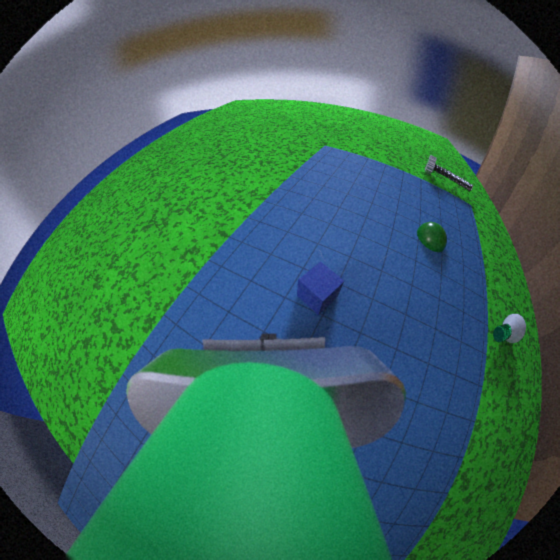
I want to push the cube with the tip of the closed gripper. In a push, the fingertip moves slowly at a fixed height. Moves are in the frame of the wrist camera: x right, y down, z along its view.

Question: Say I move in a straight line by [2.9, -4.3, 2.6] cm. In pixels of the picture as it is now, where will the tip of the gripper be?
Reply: [306, 283]

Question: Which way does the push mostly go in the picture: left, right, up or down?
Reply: up

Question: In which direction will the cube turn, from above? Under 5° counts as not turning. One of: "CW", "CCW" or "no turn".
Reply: CW

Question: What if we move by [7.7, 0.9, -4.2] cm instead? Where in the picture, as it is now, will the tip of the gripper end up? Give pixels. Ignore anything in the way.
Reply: [398, 372]
